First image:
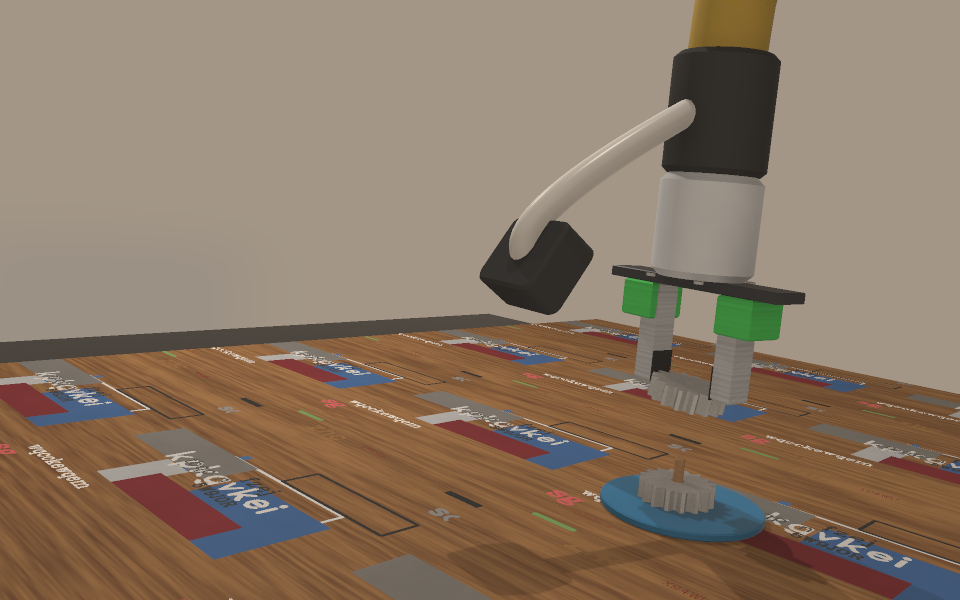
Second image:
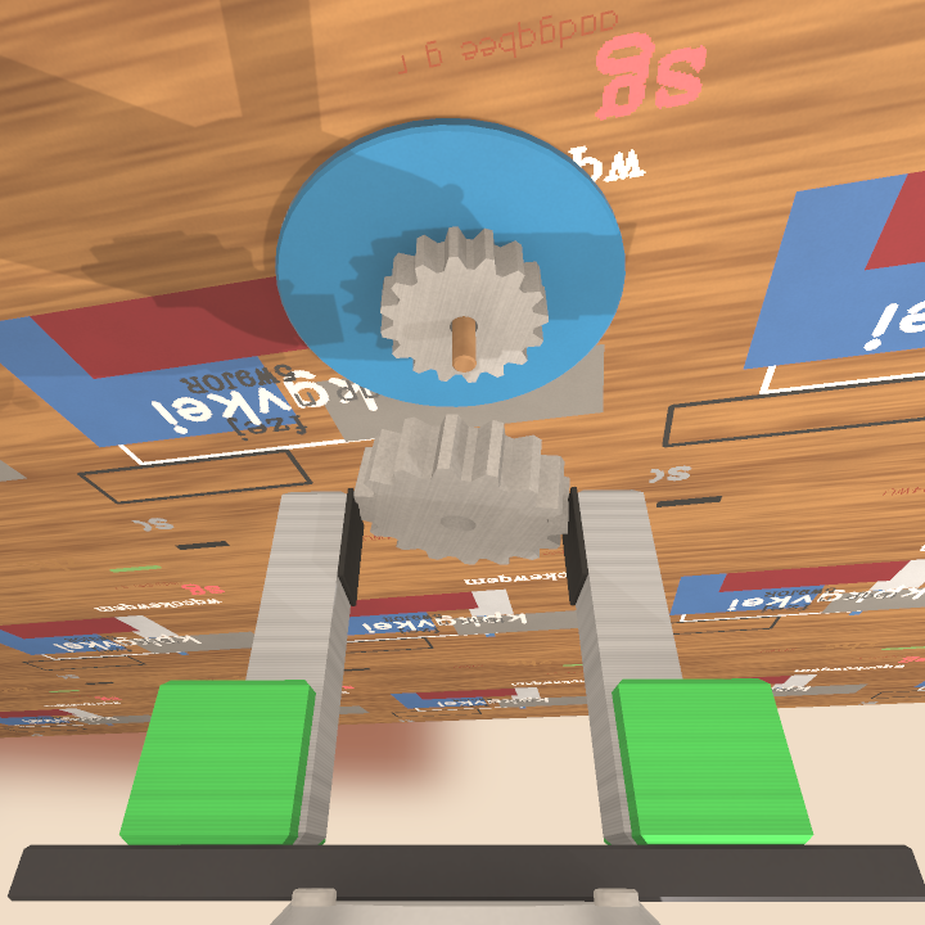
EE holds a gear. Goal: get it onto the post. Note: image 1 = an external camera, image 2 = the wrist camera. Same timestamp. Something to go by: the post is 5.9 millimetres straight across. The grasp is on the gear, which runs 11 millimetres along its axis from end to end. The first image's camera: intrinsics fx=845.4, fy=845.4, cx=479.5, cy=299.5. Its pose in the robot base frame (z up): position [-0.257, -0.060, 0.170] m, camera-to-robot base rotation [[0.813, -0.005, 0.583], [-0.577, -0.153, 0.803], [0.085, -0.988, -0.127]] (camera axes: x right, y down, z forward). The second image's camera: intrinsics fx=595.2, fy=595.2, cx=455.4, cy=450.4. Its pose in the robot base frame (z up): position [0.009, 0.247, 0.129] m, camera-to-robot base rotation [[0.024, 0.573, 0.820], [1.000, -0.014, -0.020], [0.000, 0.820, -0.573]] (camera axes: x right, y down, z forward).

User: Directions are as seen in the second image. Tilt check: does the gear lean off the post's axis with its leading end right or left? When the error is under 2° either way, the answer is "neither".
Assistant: right

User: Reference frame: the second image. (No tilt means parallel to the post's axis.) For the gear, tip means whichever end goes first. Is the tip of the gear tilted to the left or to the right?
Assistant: The tip is tilted to the right.

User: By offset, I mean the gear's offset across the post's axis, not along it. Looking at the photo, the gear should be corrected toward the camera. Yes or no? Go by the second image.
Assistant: No

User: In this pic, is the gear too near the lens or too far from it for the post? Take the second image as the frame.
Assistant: Too near

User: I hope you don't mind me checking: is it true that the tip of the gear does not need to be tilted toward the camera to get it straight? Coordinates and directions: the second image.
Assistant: Yes

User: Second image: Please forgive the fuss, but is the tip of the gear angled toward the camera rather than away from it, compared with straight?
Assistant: Yes

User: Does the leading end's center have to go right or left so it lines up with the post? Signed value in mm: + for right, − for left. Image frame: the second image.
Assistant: 0

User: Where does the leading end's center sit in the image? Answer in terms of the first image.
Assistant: (684, 402)

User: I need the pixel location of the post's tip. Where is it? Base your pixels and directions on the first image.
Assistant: (680, 458)

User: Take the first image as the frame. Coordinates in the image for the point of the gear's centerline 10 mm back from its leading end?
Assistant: (689, 385)

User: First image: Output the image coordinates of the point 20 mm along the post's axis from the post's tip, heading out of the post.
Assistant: (684, 423)

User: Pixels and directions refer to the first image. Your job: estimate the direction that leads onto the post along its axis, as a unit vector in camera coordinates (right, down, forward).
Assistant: [-0.09, 0.99, 0.13]

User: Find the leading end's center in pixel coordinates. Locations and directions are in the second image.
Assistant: (465, 474)

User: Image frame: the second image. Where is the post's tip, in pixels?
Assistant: (464, 365)

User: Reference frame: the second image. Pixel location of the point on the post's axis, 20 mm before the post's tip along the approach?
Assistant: (464, 431)

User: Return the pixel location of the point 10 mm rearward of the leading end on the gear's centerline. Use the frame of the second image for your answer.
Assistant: (459, 517)

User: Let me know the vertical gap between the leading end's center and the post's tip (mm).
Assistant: 33

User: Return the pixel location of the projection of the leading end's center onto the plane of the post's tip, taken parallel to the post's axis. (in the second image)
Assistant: (464, 360)

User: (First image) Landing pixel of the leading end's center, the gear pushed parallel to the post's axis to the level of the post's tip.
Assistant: (678, 458)

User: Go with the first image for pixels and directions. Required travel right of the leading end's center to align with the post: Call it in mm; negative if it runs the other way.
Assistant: 1

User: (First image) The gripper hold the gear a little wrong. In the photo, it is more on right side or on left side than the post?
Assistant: Left side

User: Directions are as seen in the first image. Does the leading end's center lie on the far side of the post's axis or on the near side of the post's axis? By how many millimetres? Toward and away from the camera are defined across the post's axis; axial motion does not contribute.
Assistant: 1 mm to the near side

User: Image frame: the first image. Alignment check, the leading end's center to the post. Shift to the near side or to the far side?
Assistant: far side

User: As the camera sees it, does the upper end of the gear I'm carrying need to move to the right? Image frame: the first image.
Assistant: No

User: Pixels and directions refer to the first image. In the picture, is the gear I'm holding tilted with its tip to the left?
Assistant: Yes
